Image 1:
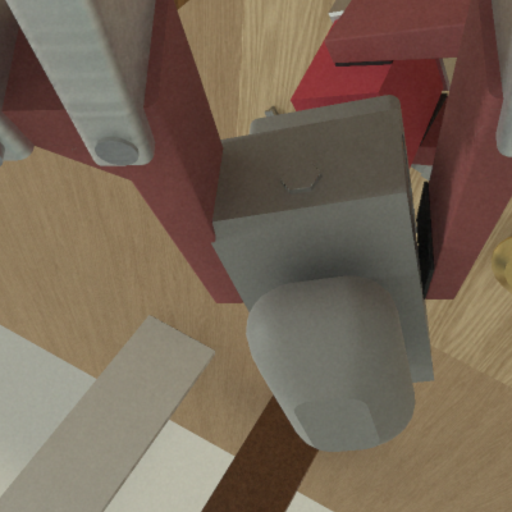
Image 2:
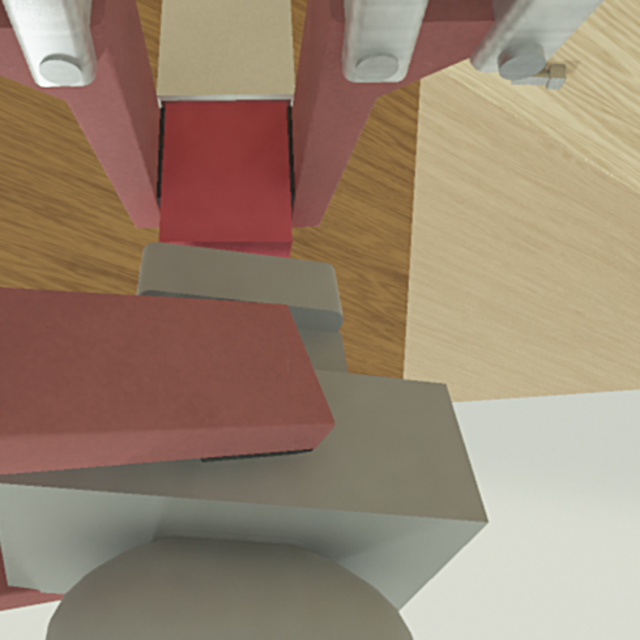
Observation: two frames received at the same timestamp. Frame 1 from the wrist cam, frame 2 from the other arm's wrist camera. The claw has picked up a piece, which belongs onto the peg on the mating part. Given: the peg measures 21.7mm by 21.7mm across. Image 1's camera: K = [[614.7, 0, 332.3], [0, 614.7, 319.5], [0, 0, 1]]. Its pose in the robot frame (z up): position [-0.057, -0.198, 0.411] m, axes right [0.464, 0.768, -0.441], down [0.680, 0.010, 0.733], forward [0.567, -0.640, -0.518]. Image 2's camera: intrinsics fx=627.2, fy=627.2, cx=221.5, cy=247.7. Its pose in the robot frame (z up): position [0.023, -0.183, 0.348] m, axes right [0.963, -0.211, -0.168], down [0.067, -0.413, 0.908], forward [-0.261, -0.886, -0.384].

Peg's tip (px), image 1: [350, 135]
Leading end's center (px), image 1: [336, 165]
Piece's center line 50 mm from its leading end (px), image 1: [338, 363]
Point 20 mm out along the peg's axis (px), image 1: [317, 203]
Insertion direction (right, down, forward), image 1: [0.36, -0.84, 0.42]
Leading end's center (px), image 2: [226, 315]
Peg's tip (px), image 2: [226, 267]
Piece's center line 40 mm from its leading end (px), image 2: [226, 558]
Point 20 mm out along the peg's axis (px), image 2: [226, 380]
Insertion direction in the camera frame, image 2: [0.01, -0.91, 0.42]
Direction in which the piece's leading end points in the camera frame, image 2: [0.00, -0.67, 0.74]
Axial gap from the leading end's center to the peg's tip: 9.0 mm
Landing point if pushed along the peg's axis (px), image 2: [226, 267]
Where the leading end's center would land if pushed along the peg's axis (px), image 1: [351, 135]
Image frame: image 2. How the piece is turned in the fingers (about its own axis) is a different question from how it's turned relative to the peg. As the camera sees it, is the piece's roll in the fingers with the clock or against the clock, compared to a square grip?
against the clock
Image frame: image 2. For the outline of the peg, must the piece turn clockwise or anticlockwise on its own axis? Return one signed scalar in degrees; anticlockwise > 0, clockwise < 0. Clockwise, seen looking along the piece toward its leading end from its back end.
11
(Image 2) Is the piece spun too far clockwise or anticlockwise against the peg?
clockwise
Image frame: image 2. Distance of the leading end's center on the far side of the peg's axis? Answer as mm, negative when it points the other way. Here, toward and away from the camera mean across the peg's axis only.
-0.1
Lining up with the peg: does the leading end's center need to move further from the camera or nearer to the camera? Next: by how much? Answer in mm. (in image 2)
Further, 0.1 mm
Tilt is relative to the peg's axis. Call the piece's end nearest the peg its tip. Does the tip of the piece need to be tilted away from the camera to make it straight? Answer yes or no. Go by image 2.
no
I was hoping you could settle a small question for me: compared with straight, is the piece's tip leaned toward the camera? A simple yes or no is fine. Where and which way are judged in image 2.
No
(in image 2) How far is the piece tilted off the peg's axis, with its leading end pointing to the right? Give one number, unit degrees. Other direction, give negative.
0
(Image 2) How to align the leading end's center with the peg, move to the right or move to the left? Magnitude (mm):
0.0 mm
